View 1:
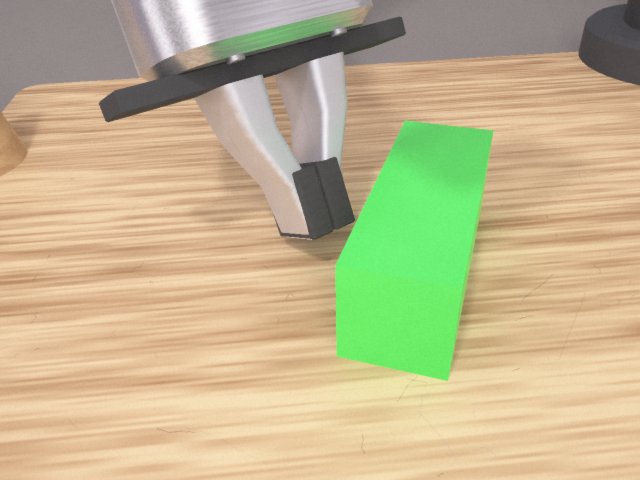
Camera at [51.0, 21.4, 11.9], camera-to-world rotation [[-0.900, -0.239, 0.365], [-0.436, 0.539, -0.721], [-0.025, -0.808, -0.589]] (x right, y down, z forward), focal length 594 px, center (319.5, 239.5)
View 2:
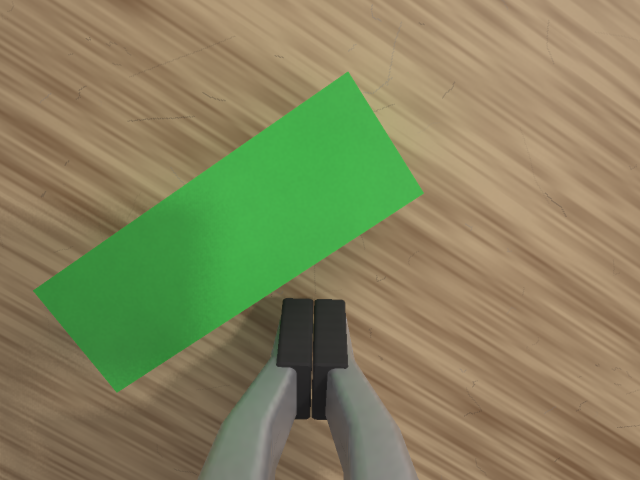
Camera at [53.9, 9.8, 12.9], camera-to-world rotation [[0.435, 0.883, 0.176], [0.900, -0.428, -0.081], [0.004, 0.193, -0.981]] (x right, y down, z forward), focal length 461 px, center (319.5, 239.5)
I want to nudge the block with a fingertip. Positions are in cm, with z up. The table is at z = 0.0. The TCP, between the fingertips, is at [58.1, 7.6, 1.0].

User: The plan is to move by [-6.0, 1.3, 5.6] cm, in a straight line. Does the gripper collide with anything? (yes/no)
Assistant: yes

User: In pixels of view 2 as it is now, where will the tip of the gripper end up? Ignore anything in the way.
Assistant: [193, 51]
